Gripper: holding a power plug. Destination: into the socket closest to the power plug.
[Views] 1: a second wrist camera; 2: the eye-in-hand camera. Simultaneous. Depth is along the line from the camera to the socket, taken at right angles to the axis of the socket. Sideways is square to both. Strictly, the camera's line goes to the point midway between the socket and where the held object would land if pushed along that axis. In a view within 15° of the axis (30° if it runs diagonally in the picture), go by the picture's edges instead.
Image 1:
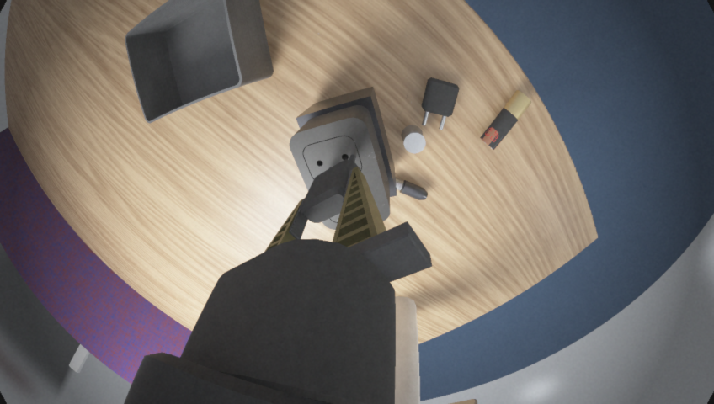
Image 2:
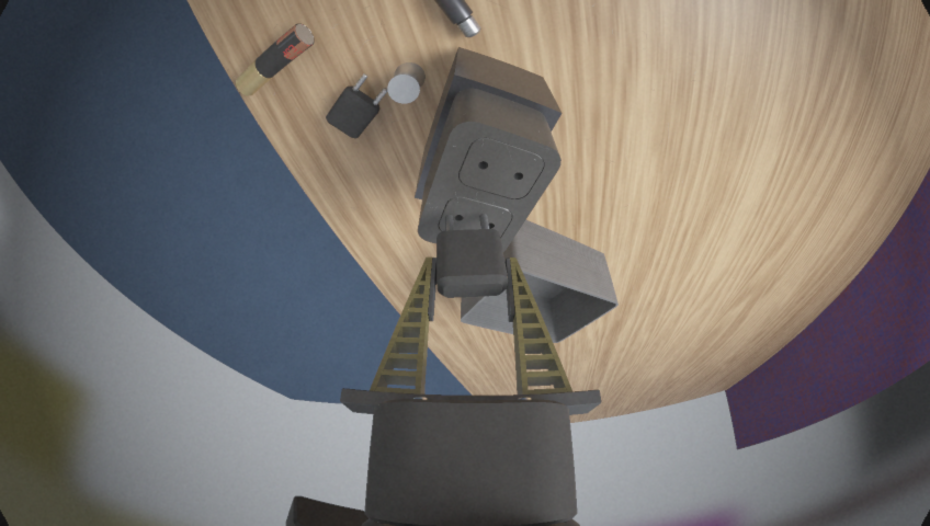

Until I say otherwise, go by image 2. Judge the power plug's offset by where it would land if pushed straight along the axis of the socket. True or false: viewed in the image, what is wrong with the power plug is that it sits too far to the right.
False
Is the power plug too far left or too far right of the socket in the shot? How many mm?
Left, 4.9 mm
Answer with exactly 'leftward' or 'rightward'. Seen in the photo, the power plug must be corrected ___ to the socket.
rightward
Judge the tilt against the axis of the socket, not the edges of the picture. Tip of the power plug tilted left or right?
Left
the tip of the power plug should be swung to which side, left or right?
right
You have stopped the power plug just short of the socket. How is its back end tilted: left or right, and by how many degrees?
Right, 4°
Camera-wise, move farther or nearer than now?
Farther
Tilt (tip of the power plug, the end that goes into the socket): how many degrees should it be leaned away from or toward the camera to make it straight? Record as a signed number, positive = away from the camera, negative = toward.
-2°
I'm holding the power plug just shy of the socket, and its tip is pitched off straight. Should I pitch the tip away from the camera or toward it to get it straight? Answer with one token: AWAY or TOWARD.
TOWARD
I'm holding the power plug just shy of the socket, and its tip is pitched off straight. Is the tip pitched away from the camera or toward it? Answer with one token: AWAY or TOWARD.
AWAY
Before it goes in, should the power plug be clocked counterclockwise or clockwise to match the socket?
clockwise
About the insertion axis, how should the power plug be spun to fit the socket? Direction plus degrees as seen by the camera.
CW 18°
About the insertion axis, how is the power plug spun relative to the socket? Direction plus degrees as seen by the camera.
CCW 18°
